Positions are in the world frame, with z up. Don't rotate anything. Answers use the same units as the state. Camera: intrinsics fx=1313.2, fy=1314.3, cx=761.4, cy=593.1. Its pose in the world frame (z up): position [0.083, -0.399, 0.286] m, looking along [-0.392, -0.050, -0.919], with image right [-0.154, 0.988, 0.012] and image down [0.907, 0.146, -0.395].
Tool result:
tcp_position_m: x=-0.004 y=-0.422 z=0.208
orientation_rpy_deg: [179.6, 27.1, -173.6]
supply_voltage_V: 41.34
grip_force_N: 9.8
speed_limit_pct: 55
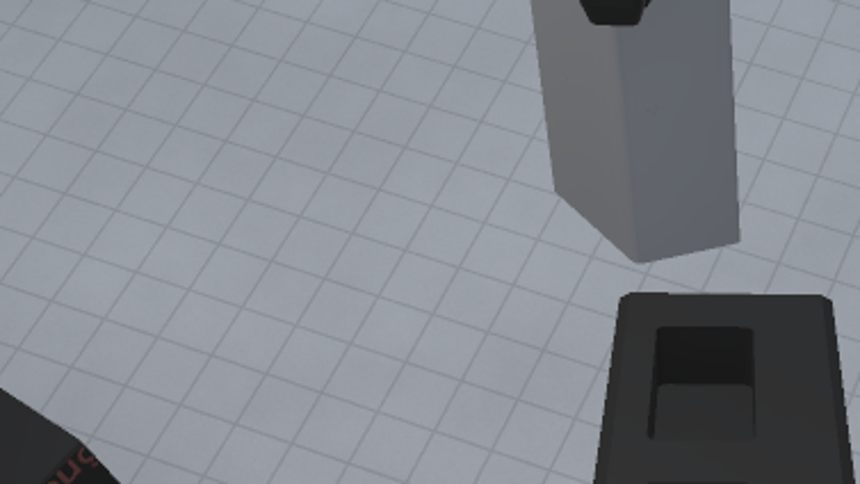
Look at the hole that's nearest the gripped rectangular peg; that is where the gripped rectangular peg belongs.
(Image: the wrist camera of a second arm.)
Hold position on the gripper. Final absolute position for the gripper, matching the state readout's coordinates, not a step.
x=-0.004 y=-0.422 z=0.208
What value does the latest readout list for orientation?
[179.6, 27.1, -173.6]
